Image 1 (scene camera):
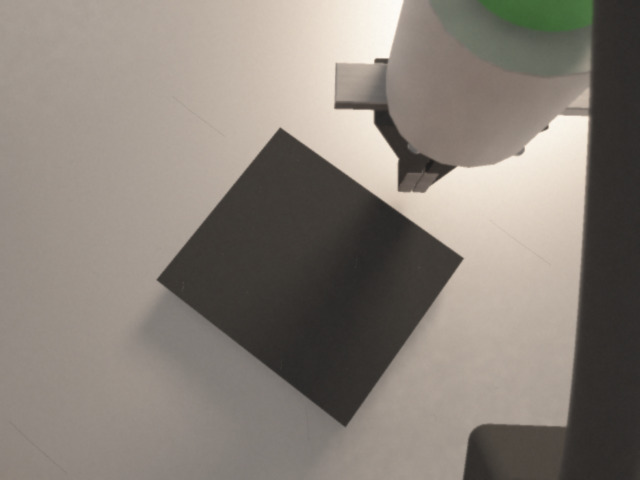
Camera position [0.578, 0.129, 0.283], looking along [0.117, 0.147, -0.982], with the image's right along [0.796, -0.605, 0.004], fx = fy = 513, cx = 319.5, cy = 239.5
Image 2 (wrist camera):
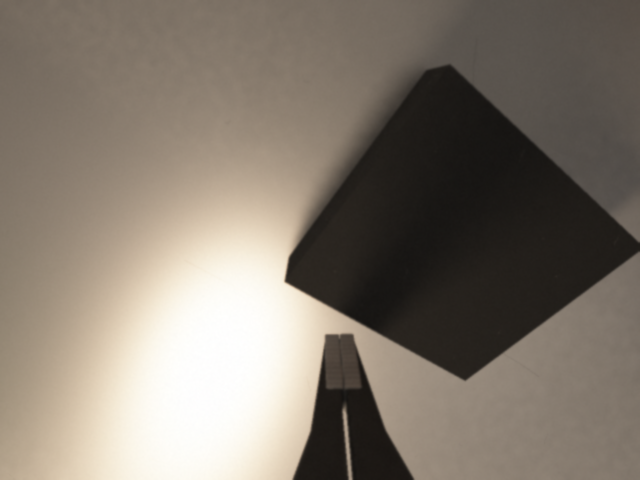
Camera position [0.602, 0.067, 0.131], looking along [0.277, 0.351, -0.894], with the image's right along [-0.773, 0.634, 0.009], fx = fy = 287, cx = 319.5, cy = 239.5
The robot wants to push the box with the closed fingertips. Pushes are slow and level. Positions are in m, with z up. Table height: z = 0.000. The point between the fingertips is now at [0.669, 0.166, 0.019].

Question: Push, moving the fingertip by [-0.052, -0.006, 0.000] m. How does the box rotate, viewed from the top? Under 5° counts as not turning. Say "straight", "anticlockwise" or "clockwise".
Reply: straight
